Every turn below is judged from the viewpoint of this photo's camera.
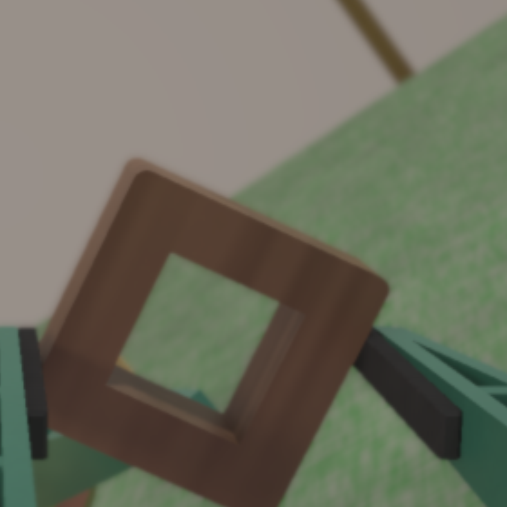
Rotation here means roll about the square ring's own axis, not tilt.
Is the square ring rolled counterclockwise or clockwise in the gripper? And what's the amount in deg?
25 degrees clockwise
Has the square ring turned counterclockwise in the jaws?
No
